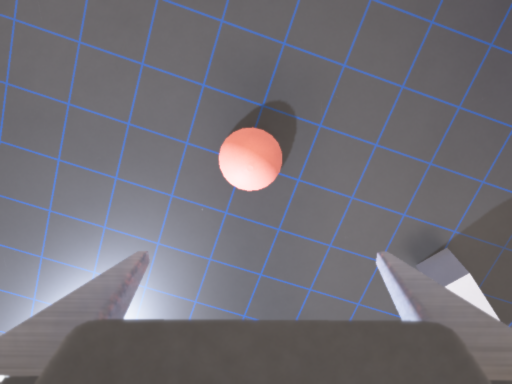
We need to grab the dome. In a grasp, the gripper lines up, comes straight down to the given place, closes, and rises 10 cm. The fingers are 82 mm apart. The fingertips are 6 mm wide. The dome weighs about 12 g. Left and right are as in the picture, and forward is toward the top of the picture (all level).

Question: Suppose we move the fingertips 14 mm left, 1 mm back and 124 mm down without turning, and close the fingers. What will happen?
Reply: It slips out of the fingers as they lift.

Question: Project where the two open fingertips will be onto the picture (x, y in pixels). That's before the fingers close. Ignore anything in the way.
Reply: (177, 162) and (304, 162)

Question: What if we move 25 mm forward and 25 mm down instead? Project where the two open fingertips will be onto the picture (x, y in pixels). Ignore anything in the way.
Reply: (159, 171) and (366, 171)

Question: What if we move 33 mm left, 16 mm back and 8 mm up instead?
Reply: (56, 306) and (285, 307)
